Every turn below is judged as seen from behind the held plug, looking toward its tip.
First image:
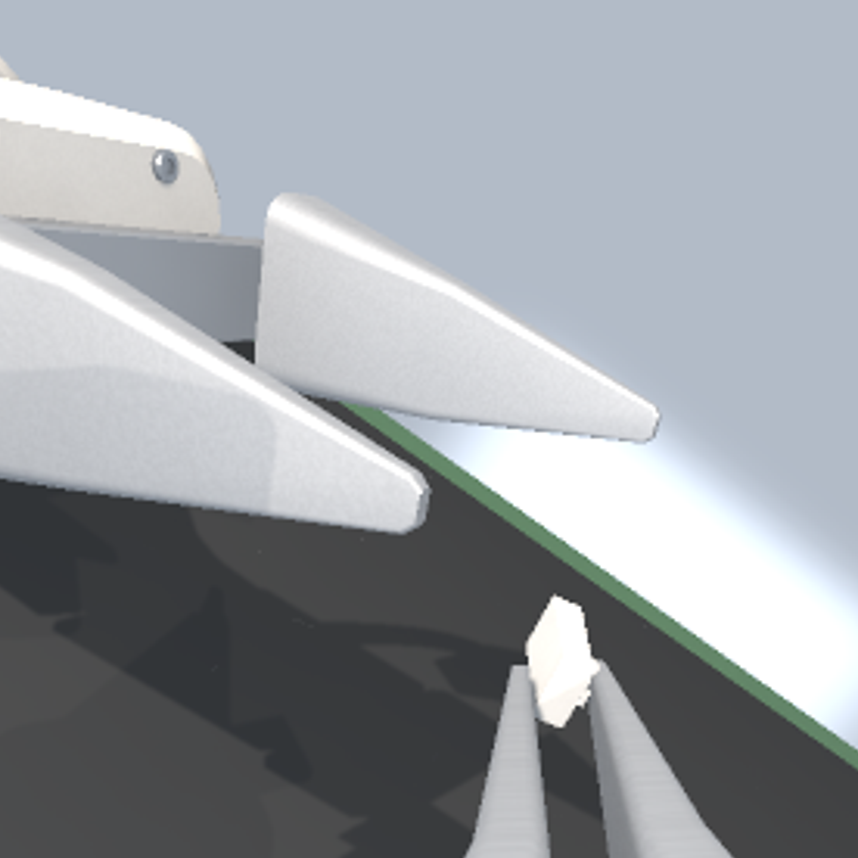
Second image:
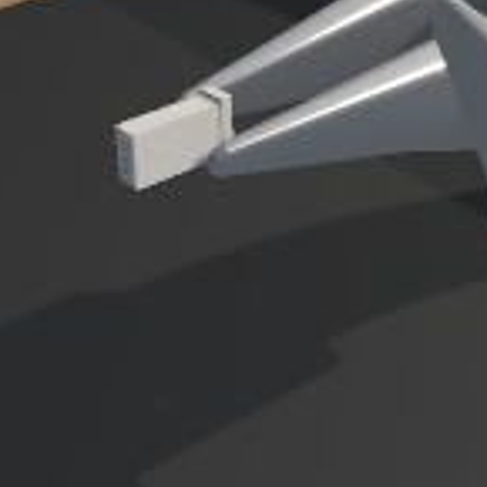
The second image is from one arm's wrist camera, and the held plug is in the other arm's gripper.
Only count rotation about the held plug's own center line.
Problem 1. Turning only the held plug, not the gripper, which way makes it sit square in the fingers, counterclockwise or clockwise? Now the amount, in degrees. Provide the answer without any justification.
Counterclockwise, 28°

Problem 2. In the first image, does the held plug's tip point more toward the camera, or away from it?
Away
